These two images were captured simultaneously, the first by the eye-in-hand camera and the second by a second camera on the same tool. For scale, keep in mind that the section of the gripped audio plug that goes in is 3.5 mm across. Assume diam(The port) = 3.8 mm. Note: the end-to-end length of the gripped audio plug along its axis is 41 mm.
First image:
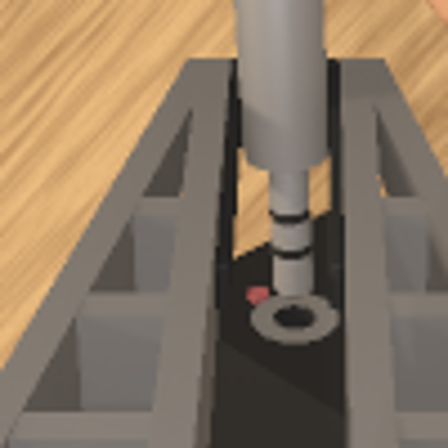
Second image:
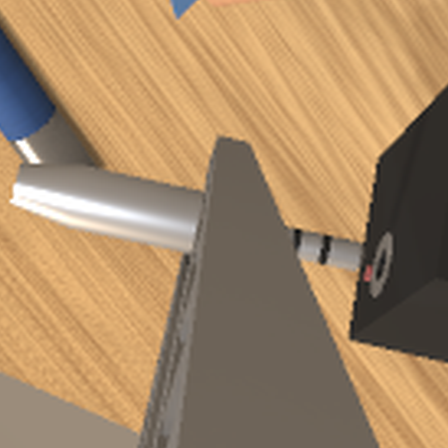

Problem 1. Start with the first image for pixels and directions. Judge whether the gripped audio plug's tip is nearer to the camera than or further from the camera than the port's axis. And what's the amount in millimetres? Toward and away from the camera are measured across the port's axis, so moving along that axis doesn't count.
further, 0.8 mm
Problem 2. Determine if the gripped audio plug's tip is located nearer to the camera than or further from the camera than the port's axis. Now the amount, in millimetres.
further, 0.8 mm
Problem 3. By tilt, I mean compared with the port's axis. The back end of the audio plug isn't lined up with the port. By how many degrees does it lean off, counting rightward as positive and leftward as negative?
-2°
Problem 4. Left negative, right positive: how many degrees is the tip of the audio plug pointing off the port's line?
2°
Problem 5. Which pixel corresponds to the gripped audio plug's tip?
(294, 290)
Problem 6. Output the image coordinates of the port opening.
(295, 317)
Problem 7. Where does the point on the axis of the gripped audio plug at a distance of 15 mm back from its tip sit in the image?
(286, 141)
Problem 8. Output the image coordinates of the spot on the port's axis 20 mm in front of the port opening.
(294, 121)
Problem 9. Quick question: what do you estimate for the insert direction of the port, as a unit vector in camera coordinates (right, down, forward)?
[0.00, 0.89, 0.45]
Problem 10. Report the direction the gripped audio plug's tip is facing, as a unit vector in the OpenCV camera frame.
[0.04, 0.90, 0.43]
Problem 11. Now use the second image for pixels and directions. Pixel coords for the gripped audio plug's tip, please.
(361, 257)
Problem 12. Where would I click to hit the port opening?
(381, 264)
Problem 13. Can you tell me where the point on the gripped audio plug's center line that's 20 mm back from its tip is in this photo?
(196, 222)
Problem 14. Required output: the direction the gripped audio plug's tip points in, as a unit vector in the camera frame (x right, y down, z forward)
[0.97, 0.21, 0.08]
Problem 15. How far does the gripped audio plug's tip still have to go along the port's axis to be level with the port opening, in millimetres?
2.3 mm
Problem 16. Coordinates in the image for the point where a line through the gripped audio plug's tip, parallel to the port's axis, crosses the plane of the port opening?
(380, 261)
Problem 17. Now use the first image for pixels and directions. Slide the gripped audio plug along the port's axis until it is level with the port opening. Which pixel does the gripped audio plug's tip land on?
(294, 312)
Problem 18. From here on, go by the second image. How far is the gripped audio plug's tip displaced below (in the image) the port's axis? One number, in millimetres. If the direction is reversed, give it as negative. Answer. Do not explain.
-0.3
